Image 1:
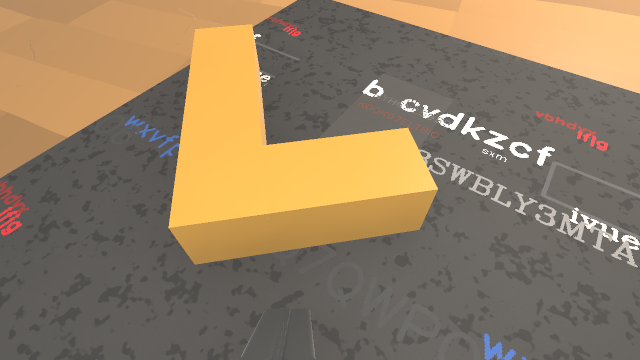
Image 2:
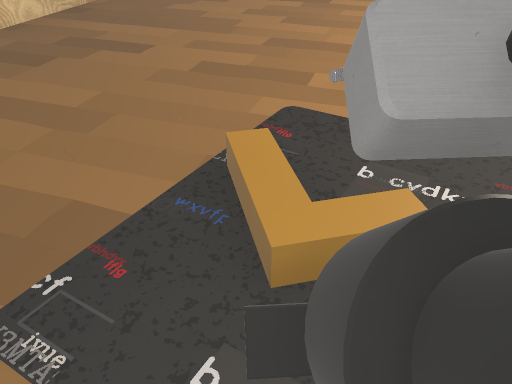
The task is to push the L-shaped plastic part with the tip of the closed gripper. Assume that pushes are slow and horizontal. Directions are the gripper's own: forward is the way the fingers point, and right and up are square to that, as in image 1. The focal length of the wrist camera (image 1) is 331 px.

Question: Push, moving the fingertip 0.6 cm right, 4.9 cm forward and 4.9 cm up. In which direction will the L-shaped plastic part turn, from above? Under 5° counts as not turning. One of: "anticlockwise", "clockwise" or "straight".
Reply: anticlockwise

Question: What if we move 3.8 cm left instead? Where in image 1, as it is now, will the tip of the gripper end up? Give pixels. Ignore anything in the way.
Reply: (156, 334)

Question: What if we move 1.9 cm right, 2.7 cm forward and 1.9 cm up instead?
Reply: (345, 242)
